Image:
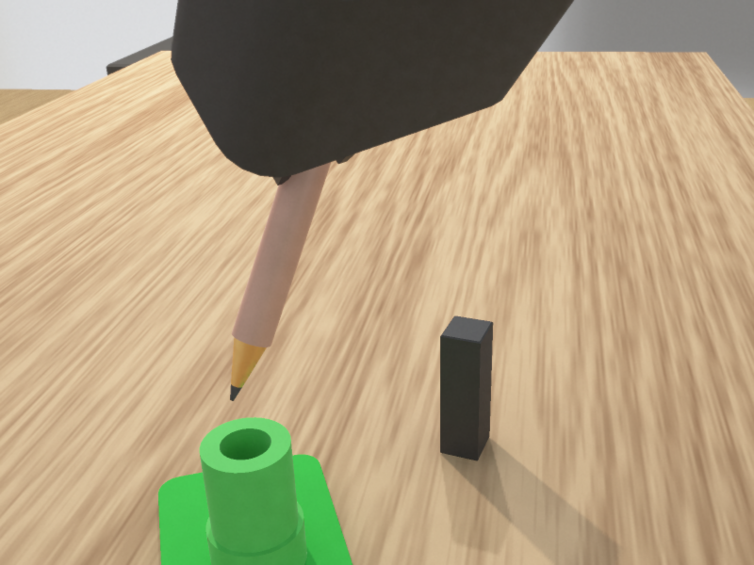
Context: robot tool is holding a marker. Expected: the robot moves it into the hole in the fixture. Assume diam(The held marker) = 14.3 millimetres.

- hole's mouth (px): (245, 443)
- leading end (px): (231, 400)
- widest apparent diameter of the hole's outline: 52 px
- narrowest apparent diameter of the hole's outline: 31 px
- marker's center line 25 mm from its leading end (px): (253, 334)
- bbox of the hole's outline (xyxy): [219, 428, 271, 459]
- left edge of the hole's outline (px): (219, 447)
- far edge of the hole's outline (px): (243, 429)
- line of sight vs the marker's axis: 69.4°

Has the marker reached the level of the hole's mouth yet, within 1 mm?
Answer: no
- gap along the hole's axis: 17.9 mm
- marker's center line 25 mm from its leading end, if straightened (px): (223, 337)
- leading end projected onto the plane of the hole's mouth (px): (237, 441)

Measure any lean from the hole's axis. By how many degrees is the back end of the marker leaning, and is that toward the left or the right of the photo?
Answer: 23.4°, toward the right.

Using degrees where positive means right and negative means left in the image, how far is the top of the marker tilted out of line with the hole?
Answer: 23.4°

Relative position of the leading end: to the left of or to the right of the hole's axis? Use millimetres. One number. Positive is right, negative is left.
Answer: -2.7

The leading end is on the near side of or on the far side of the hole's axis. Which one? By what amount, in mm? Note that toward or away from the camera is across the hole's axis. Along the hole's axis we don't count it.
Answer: 1.9 mm to the far side

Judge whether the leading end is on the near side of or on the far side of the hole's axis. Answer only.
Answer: far side

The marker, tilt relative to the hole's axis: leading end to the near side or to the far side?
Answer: near side
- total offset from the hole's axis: 3.3 mm
